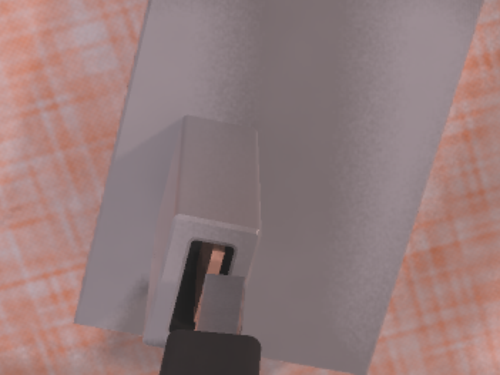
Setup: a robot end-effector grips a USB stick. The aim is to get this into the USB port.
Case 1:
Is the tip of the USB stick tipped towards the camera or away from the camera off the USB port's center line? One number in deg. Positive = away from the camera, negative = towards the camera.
1

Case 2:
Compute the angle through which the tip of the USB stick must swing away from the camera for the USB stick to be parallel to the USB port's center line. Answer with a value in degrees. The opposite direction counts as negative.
-1

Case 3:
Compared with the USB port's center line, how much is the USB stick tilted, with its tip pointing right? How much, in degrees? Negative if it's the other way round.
5

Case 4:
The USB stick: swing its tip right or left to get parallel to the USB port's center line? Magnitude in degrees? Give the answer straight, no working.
left, 5 deg

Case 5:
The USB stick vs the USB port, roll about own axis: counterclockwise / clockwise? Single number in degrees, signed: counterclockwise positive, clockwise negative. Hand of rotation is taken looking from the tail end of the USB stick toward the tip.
10

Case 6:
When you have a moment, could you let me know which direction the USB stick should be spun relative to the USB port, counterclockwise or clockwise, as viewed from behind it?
Clockwise

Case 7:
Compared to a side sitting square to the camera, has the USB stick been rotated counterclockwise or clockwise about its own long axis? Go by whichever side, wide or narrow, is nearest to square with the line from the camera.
counterclockwise

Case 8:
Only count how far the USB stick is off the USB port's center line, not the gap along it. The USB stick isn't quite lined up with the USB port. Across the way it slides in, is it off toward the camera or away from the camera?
away
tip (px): (222, 321)
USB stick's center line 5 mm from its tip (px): (218, 351)
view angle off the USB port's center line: 36 deg
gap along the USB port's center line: 4.0 mm
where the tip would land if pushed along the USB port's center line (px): (223, 298)
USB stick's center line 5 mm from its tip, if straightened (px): (222, 351)
